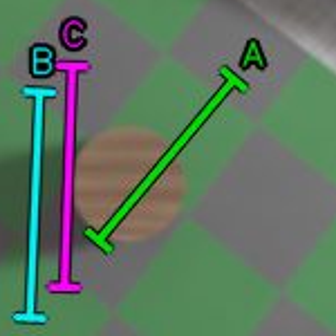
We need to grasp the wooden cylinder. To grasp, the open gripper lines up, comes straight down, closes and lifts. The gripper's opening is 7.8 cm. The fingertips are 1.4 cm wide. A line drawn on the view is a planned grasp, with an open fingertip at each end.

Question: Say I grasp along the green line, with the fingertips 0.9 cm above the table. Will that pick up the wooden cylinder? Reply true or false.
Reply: true
